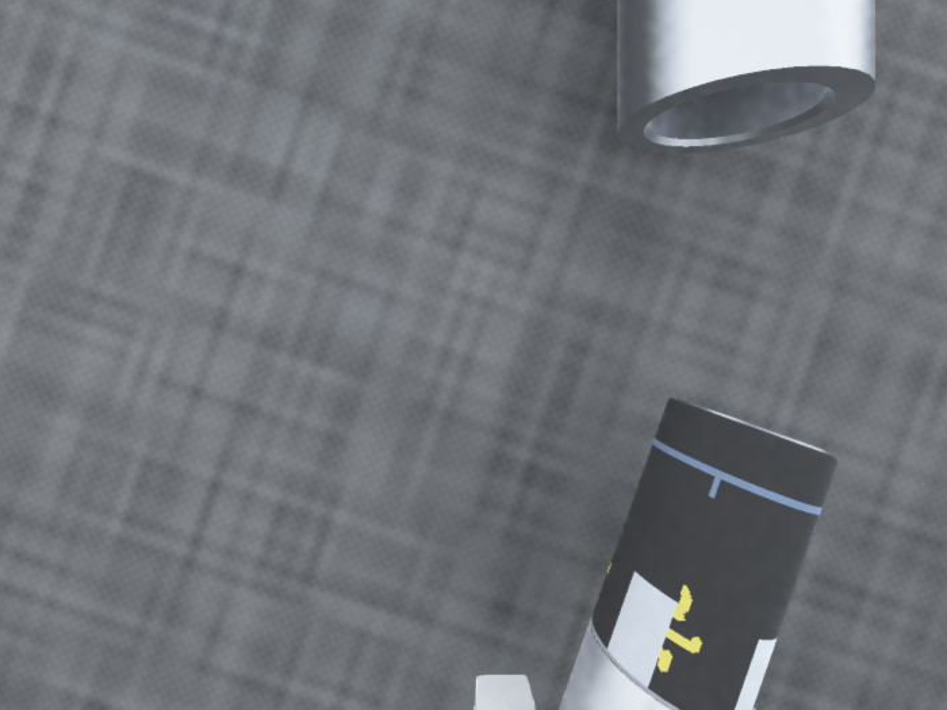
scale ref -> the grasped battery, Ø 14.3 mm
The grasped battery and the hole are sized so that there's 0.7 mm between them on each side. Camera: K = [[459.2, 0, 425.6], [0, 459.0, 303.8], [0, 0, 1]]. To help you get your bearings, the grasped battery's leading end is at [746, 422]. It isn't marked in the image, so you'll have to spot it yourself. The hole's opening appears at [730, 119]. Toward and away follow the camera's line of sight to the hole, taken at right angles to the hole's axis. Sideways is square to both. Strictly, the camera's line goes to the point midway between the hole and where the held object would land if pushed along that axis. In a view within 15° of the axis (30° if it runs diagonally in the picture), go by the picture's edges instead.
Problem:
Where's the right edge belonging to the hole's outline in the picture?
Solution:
[824, 101]

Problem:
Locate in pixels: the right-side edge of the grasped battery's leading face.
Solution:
[839, 455]

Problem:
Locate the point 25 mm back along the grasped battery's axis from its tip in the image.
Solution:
[663, 660]

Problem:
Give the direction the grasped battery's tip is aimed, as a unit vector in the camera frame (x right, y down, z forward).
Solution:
[0.34, -0.94, 0.01]

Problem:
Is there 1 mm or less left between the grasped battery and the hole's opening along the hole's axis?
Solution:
no

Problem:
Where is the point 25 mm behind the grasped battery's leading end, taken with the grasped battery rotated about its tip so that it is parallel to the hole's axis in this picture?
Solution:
[746, 673]

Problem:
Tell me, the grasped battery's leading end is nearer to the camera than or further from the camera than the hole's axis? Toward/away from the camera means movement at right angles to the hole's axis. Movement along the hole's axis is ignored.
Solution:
nearer

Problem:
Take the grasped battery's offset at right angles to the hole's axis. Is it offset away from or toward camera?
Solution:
Toward

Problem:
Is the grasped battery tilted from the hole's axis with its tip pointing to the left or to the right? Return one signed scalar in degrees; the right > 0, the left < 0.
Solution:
16

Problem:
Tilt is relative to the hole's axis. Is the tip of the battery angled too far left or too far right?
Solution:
Too far right

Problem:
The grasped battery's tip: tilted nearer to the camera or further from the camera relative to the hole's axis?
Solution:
further

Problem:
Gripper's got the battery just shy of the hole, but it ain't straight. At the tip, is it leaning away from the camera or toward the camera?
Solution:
Away
